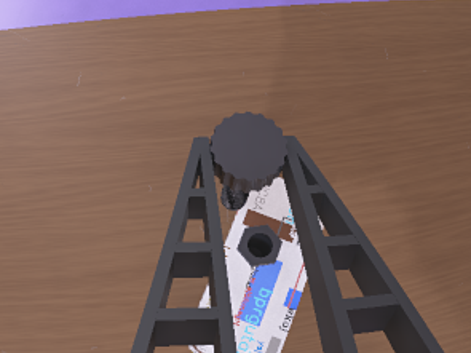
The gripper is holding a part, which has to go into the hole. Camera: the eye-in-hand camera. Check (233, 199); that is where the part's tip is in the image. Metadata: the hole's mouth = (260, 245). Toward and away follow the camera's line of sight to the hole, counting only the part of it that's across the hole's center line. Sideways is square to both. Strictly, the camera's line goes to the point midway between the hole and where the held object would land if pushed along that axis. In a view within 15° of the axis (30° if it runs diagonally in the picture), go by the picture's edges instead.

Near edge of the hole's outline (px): (254, 256)
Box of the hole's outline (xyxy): [247, 232, 272, 257]
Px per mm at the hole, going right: 2.2
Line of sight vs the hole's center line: 19 deg
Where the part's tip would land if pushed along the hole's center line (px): (220, 232)
